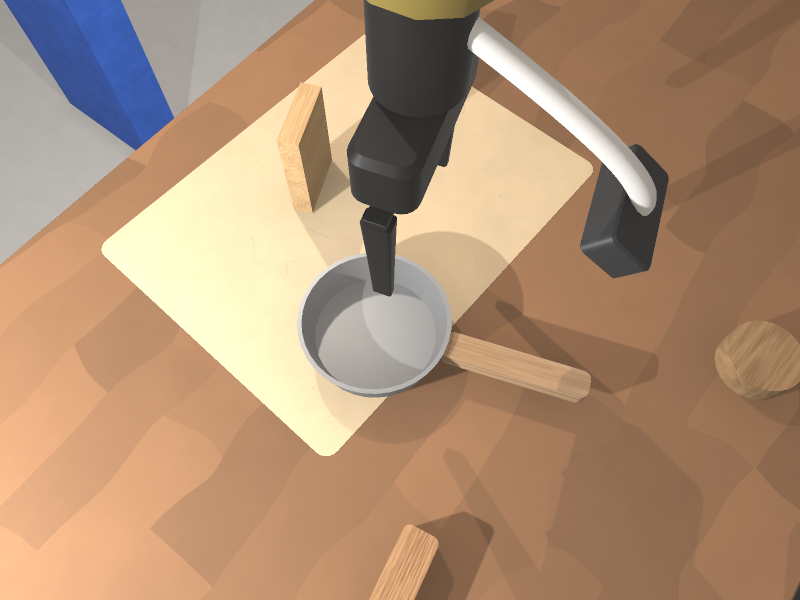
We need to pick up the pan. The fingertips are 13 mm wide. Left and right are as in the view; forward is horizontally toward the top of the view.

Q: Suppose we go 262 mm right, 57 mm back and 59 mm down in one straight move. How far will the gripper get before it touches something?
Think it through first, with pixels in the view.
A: Path of the gripper's tip: (412, 222) to (755, 328)
Height above the table: 101 mm to 43 mm
Nothing is in the way.
Answer: All the way
